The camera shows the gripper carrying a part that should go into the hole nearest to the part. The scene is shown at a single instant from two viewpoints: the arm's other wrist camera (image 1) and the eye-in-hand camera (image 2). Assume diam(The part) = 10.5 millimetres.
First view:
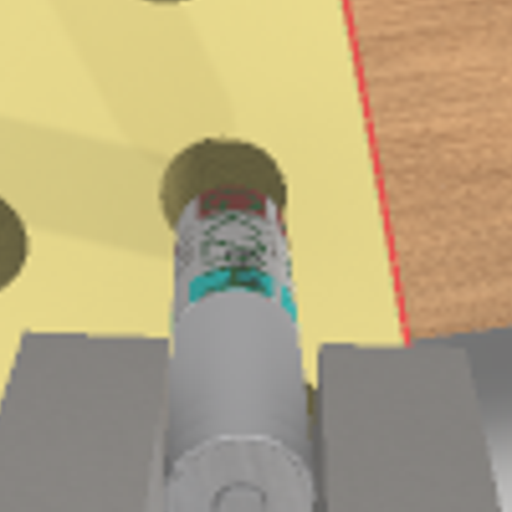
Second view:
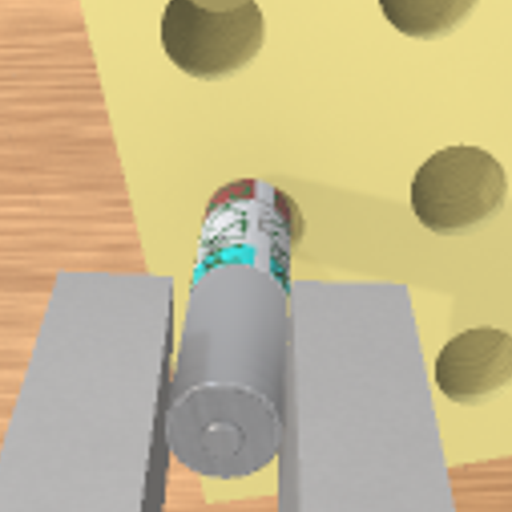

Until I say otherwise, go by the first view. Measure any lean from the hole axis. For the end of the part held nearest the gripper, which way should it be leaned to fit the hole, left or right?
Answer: left
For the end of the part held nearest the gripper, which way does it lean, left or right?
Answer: right
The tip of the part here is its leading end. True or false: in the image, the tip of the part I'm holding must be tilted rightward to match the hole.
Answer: True
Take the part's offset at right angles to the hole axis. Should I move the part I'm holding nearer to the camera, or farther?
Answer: I should move it nearer.
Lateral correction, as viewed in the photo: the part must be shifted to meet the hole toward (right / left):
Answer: Left
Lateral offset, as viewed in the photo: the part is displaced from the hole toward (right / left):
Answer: Right
